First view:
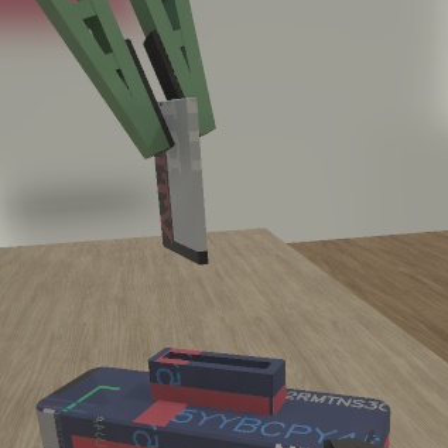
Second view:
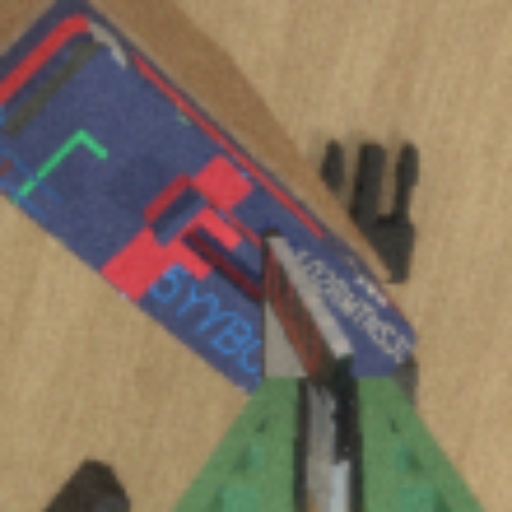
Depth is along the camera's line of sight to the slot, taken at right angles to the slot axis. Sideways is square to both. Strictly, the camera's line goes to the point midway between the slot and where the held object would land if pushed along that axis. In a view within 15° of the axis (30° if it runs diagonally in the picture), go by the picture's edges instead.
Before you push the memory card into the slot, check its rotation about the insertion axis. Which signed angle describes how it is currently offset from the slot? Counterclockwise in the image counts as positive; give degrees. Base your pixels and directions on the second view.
-42.9°

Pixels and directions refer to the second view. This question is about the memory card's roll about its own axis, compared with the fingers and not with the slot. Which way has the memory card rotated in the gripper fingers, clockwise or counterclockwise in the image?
Clockwise

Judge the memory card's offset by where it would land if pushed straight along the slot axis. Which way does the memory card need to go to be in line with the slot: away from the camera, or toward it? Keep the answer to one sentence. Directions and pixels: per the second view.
It needs to go away from the camera.

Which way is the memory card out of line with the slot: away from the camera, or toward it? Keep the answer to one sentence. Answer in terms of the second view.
It is out of line toward the camera.

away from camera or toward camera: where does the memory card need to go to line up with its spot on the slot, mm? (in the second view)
away from camera, 8 mm
